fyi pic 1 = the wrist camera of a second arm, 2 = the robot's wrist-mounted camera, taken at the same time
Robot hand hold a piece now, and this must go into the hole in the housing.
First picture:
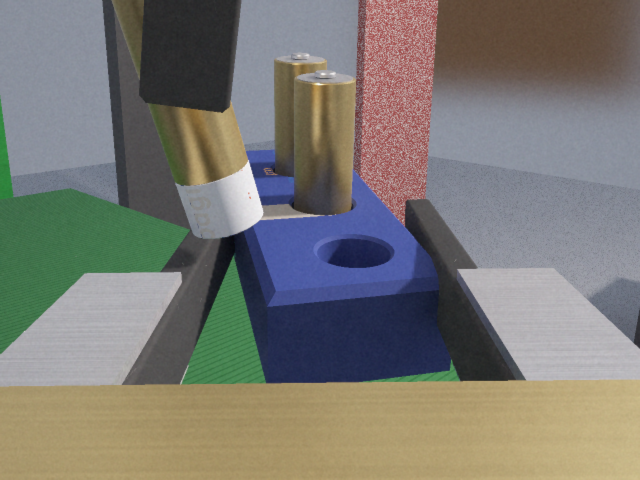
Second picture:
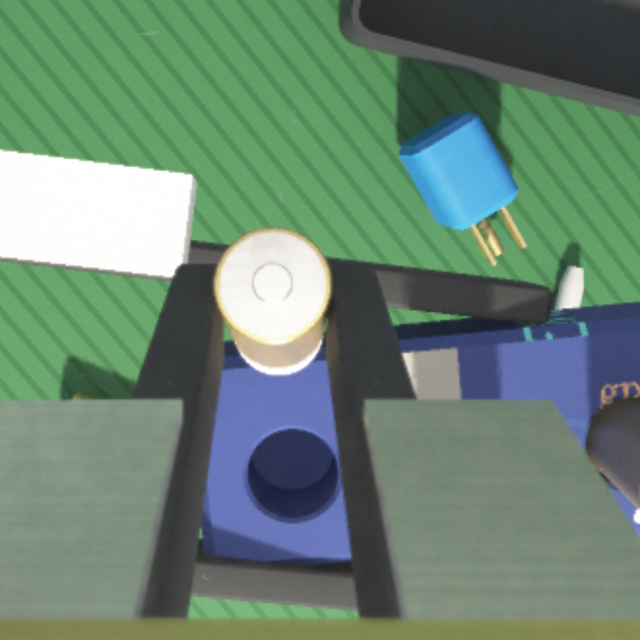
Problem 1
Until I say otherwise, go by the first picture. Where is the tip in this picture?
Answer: [228, 222]
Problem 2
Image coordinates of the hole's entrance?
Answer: [353, 250]
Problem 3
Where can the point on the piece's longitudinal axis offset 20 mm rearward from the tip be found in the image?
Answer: [197, 125]
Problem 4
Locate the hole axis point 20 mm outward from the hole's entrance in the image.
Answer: [357, 157]
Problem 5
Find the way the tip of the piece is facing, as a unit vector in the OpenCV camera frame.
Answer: [0.22, 0.87, 0.43]
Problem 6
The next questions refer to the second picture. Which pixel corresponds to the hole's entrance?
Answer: [292, 474]
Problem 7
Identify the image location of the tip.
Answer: [278, 330]
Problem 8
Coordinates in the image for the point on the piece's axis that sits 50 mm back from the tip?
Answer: [272, 284]
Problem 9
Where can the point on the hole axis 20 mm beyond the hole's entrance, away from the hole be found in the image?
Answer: [293, 506]
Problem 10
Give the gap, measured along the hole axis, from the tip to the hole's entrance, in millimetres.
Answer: 8.0 mm
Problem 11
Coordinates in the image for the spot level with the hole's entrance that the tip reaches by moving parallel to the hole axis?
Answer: [278, 323]
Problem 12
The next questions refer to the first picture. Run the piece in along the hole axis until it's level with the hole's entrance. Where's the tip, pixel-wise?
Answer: [229, 259]
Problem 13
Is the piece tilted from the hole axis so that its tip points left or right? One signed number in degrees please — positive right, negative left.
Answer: 14.0
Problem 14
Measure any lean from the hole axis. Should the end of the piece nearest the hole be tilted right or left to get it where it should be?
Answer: left
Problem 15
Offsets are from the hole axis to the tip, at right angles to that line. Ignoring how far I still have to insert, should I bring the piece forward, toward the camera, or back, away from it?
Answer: I should bring it back.
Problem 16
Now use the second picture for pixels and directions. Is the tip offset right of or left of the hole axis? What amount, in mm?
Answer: Left, 2.4 mm
